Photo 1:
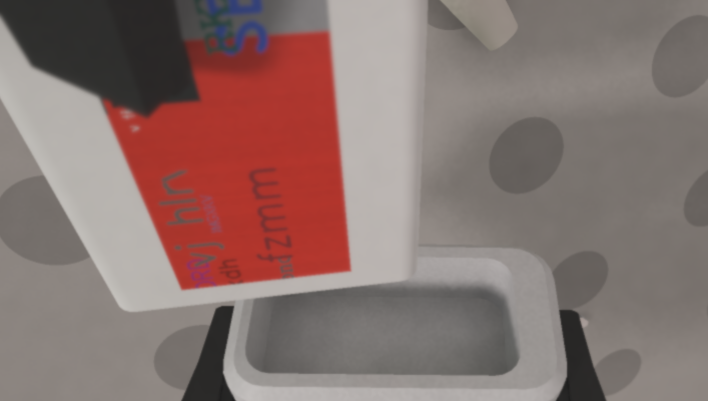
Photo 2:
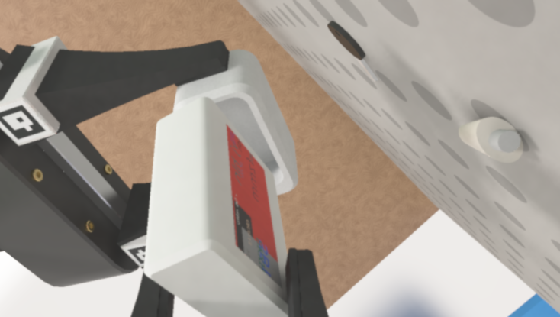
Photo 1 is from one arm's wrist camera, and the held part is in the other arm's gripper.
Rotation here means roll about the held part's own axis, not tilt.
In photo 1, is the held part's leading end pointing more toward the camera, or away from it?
away
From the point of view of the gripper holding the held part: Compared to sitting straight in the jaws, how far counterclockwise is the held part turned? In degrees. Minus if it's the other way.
32
